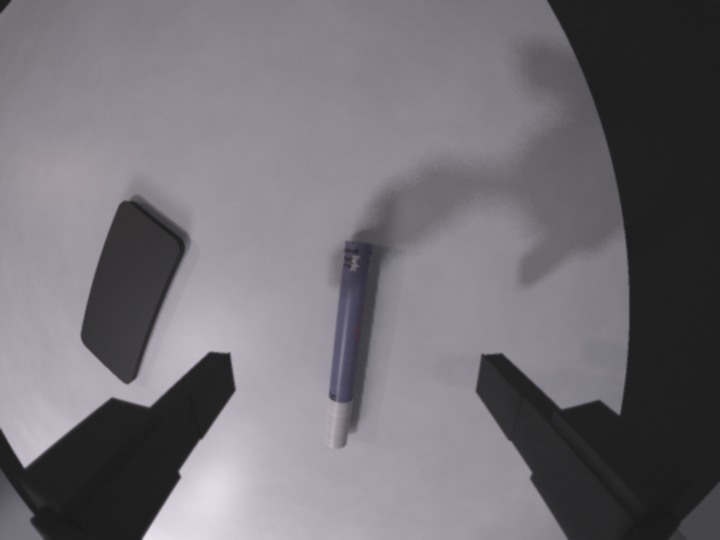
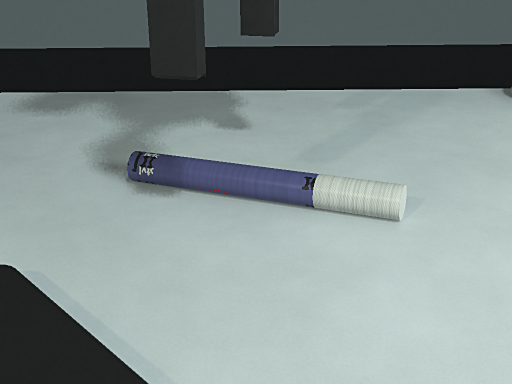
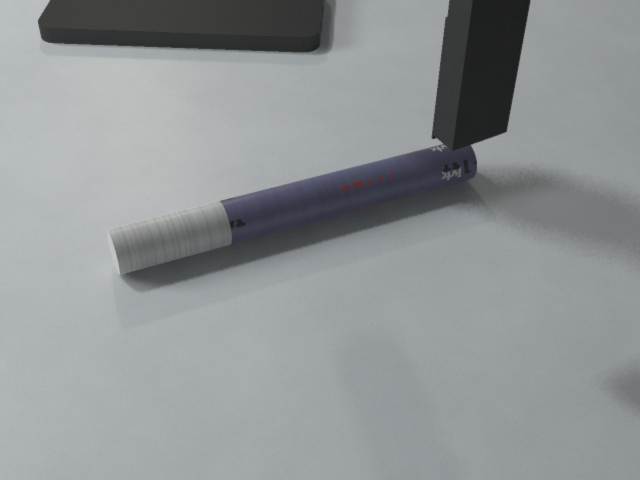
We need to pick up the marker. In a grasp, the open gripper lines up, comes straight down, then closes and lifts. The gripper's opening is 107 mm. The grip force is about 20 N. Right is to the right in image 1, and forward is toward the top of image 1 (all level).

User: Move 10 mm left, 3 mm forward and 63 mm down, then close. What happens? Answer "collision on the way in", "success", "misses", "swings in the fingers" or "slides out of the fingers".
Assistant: success

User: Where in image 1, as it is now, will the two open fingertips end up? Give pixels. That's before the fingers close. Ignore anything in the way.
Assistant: (254, 322) and (426, 324)

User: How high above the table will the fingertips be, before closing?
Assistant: 7 mm
